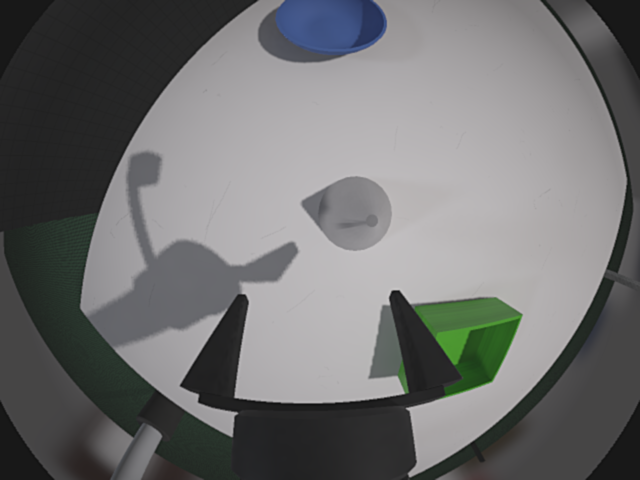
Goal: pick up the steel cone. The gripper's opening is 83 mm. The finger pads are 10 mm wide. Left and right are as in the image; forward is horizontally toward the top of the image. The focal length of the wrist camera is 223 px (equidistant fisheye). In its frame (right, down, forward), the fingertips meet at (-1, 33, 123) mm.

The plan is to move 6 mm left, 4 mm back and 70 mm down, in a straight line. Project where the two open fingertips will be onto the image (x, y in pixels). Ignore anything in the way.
(264, 267) and (359, 265)

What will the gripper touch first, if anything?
Nothing
